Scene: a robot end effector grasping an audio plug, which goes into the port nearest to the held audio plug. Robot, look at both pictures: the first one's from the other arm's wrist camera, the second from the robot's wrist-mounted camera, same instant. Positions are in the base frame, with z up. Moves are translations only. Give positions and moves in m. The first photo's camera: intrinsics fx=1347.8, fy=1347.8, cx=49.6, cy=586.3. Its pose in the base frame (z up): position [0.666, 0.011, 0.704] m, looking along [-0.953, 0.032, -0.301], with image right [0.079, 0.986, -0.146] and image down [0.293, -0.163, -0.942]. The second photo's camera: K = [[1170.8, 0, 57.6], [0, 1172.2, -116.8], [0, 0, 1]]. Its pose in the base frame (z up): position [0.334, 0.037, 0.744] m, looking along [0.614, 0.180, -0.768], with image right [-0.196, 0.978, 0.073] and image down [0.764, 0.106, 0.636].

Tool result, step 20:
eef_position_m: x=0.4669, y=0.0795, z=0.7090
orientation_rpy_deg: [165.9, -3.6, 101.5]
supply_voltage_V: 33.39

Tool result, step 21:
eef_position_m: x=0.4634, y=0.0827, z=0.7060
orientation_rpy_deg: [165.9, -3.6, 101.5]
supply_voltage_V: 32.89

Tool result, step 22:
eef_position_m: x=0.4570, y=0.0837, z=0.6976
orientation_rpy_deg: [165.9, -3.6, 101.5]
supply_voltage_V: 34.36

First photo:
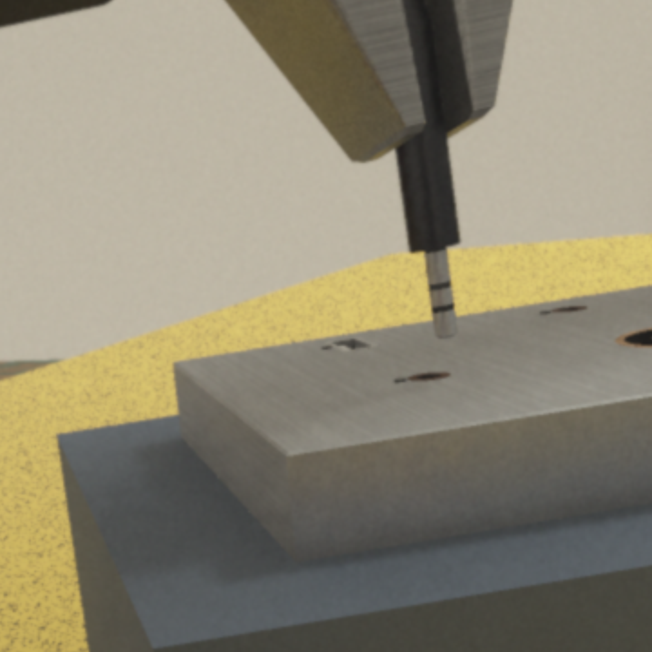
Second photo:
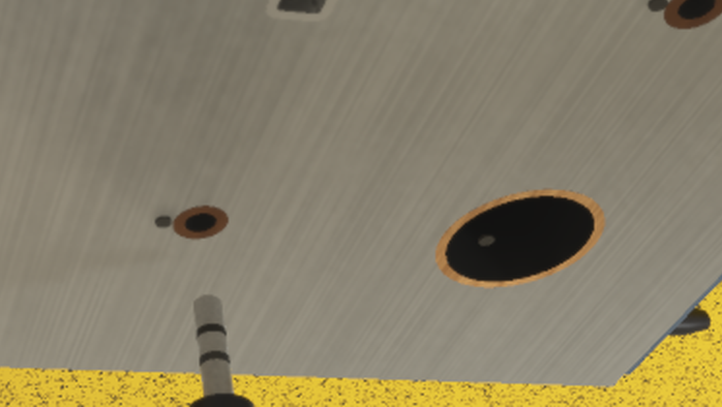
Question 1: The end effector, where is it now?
x=0.4570, y=0.0837, z=0.6976
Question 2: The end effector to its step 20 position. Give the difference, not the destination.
x=0.0099, y=-0.0042, z=0.0114
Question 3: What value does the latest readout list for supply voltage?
34.36 V
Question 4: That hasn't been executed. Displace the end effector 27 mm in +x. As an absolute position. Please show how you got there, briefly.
Now at x=0.4570, y=0.0837, z=0.6976
Move by x=0.0270, y=0.0000, z=0.0000
x: 0.4570 + 0.0270 = 0.4840
y: 0.0837 + 0.0000 = 0.0837
z: 0.6976 + 0.0000 = 0.6976
Final answer: x=0.4840, y=0.0837, z=0.6976
